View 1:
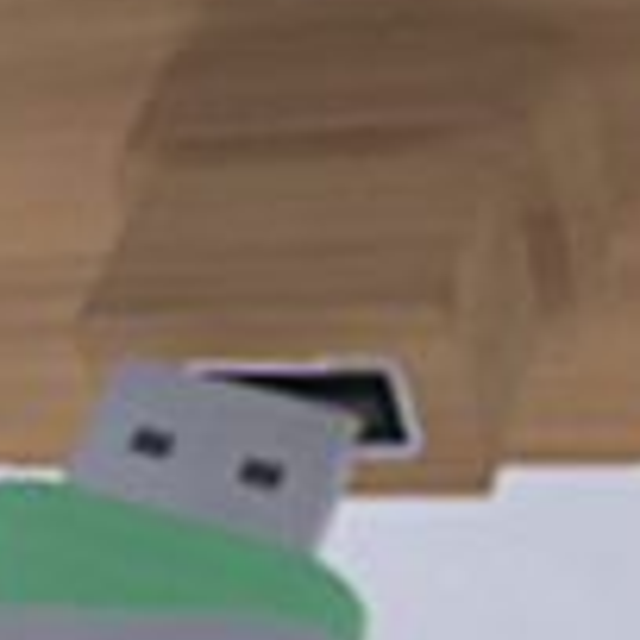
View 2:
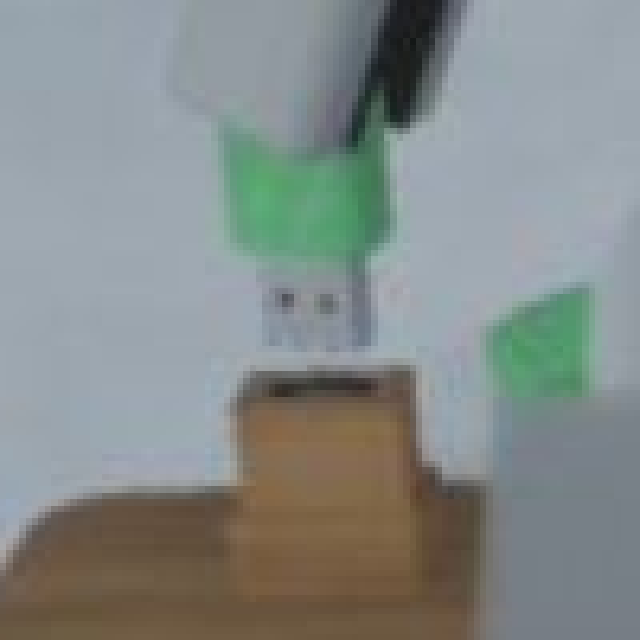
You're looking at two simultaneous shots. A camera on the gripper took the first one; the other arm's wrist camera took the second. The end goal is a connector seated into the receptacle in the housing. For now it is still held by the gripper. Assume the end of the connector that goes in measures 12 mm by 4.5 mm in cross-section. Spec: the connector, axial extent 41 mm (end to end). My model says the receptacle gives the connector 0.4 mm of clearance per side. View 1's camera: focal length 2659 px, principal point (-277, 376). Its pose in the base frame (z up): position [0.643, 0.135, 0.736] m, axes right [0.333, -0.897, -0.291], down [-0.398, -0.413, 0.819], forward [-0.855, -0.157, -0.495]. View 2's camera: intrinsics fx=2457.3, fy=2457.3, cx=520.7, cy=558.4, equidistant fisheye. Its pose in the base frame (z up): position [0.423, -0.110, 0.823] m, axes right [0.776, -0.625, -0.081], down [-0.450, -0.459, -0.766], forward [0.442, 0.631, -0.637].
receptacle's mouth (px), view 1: (278, 409)
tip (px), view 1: (234, 414)
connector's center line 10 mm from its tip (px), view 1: (175, 553)
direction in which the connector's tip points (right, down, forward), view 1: [0.40, -0.63, 0.66]
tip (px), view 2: (321, 343)
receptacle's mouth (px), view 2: (323, 386)
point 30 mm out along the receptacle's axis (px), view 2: (298, 130)
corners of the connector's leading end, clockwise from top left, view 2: (266, 345), (286, 332), (376, 341), (357, 354)
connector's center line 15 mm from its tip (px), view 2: (308, 217)
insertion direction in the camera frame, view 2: [0.06, 0.91, 0.41]
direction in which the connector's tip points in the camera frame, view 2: [0.06, 0.91, 0.41]
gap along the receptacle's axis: 4.1 mm
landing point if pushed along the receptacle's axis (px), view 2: (324, 377)
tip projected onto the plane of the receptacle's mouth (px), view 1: (256, 360)
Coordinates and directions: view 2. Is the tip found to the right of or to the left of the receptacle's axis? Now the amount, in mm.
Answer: 0.2 mm right
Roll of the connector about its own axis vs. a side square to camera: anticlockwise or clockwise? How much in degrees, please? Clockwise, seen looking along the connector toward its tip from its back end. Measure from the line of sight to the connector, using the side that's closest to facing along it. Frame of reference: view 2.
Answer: Unclear from this view: somewhere between 56.0 degrees clockwise and 27.0 degrees clockwise. A closer look or another angle would help.
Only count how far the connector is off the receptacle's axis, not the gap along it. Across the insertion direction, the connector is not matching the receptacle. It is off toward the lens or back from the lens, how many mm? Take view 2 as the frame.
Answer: Back from the lens, 3.2 mm.
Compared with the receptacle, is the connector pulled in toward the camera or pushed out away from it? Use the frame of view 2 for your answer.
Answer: Pushed out
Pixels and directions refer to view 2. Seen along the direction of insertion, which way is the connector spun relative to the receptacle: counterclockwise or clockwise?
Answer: It's spun clockwise.
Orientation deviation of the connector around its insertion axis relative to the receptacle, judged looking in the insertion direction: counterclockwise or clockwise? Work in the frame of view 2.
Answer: clockwise
